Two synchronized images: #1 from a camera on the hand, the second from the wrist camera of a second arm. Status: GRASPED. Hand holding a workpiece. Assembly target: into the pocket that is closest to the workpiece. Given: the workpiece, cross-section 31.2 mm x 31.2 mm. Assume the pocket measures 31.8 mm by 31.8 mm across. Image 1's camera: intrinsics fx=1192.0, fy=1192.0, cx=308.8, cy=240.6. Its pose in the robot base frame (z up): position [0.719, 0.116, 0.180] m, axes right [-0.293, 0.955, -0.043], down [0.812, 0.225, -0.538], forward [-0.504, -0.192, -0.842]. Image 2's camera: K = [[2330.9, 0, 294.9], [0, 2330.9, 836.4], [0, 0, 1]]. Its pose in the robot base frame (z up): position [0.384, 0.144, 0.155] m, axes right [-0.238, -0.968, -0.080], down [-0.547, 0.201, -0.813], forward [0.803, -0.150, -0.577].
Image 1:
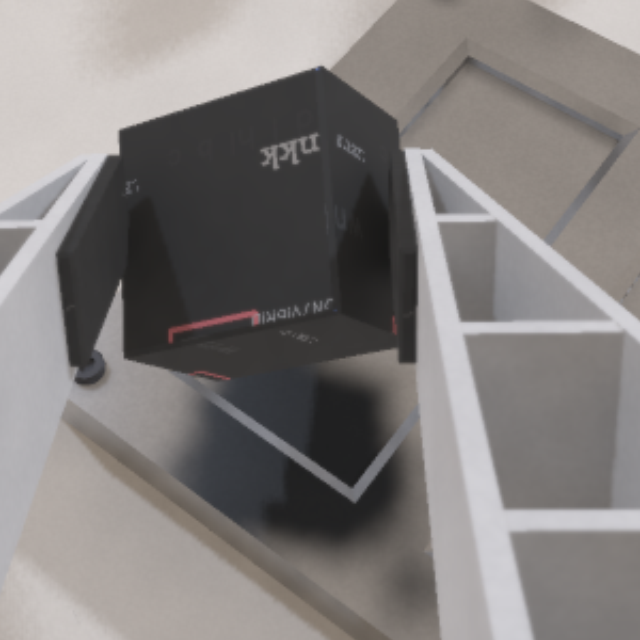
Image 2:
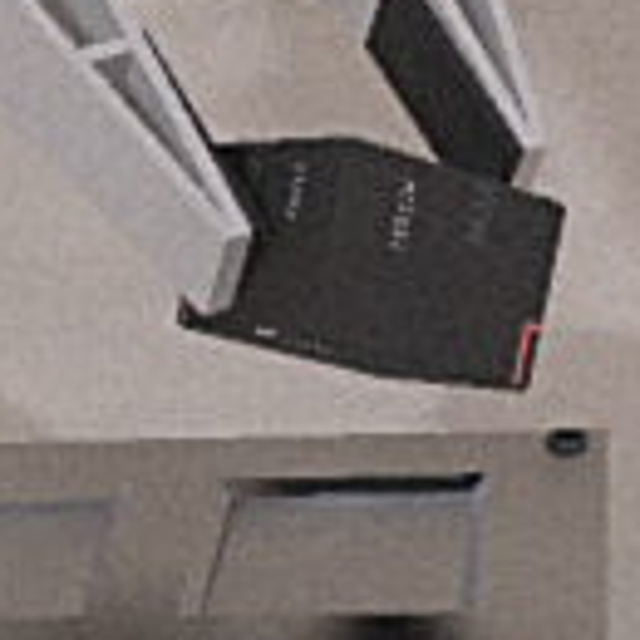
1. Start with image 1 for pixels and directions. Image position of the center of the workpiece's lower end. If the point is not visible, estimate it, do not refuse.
[308, 253]
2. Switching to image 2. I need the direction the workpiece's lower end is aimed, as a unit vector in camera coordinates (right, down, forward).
[-0.20, 0.97, 0.13]
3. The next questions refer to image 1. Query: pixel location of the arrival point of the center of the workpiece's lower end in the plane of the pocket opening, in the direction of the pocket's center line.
[315, 336]
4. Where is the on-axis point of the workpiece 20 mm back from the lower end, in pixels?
[228, 218]
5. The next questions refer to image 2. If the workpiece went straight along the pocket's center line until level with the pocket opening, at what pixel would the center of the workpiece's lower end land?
[361, 541]
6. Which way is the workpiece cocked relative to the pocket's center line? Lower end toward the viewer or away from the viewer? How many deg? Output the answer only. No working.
toward, 28°
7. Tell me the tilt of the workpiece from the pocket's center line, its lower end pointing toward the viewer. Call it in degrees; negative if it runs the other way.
28
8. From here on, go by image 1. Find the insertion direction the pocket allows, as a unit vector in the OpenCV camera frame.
[0.04, 0.54, 0.84]
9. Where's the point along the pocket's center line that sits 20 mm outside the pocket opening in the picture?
[325, 281]
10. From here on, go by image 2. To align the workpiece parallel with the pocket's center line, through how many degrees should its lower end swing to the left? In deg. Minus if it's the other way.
-16
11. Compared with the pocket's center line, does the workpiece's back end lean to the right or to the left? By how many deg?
right, 16°
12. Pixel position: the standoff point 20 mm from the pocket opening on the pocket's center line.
[327, 394]
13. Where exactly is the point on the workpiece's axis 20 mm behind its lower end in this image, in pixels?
[382, 192]
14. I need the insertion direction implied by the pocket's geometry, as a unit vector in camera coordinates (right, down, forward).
[0.08, 0.81, 0.58]
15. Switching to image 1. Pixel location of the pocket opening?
[329, 347]
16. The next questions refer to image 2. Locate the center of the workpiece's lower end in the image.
[348, 360]
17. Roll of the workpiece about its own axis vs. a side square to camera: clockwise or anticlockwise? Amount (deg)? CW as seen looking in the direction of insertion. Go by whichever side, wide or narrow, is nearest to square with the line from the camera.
anticlockwise, 33°
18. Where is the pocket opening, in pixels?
[338, 541]
